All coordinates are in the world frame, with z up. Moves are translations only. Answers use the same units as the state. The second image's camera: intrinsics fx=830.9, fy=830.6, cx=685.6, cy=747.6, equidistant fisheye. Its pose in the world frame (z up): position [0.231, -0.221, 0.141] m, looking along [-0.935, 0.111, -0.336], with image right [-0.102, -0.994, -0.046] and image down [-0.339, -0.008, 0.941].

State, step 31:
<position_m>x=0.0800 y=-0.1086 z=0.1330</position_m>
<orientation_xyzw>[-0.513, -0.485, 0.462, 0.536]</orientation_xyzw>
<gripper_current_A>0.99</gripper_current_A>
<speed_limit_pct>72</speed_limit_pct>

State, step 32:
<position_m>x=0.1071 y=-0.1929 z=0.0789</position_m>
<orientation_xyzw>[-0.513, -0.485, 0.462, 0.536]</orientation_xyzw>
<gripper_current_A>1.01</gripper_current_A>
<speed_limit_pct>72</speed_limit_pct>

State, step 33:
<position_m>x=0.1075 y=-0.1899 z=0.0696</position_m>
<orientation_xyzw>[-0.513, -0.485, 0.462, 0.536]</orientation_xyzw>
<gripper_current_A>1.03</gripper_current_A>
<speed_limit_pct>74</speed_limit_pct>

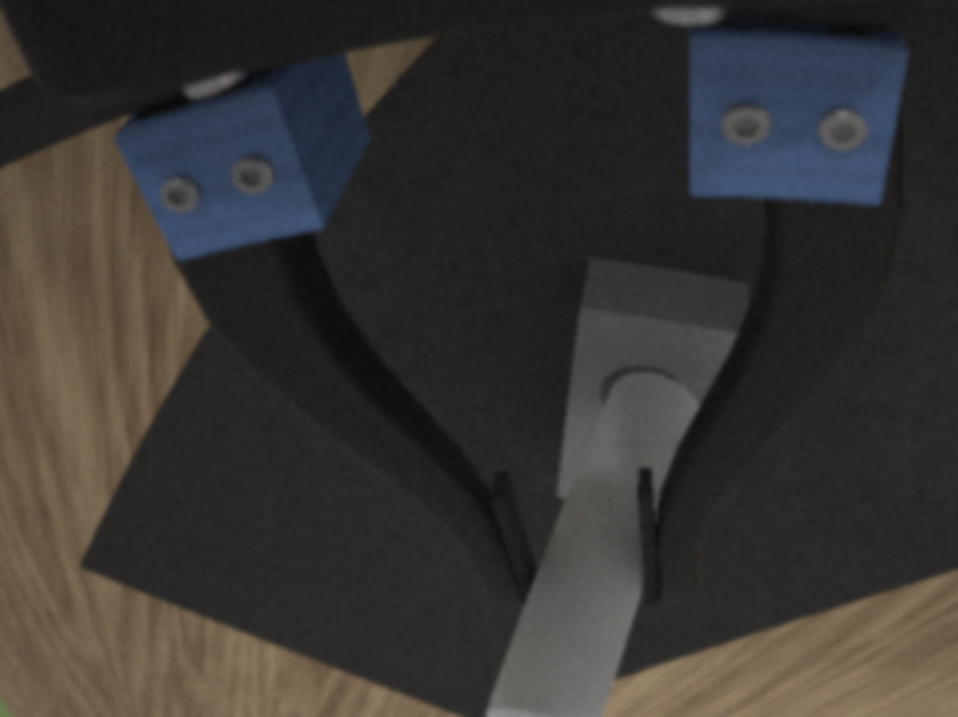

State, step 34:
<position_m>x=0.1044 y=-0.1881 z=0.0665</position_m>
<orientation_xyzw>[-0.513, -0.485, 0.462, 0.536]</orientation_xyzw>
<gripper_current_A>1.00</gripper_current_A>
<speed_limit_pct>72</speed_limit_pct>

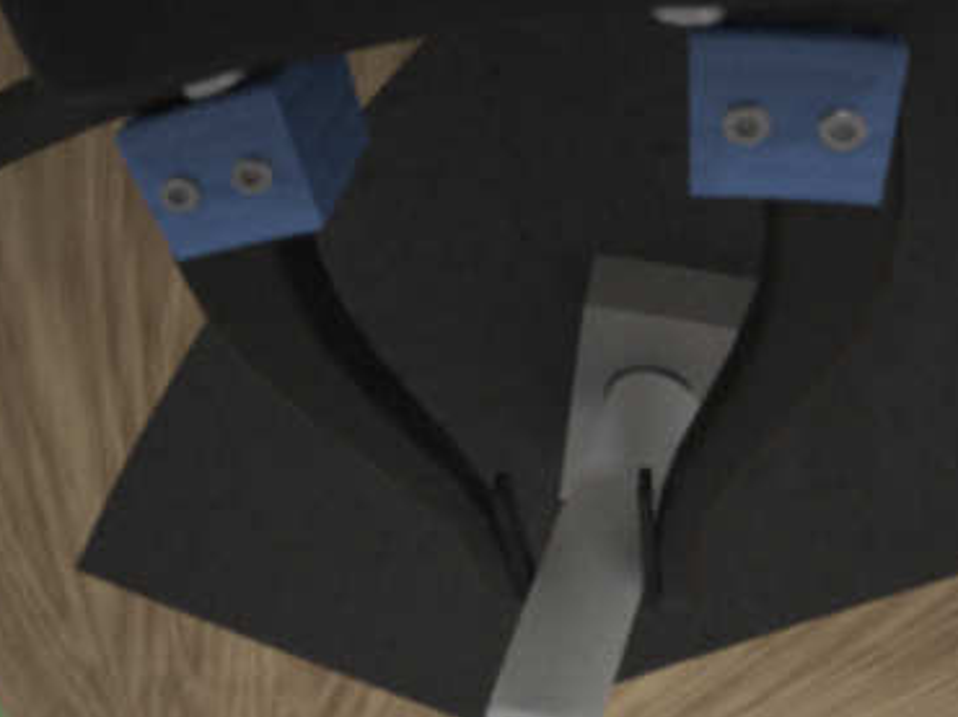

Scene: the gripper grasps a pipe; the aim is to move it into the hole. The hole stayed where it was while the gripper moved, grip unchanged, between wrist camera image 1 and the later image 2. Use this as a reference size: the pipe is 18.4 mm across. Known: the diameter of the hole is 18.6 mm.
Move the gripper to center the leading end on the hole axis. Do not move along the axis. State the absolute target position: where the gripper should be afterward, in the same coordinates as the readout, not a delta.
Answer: x=0.1000 y=-0.1856 z=0.0665

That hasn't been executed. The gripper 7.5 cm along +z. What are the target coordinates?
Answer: x=0.1044 y=-0.1881 z=0.1415

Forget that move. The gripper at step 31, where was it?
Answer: x=0.0800 y=-0.1086 z=0.1330
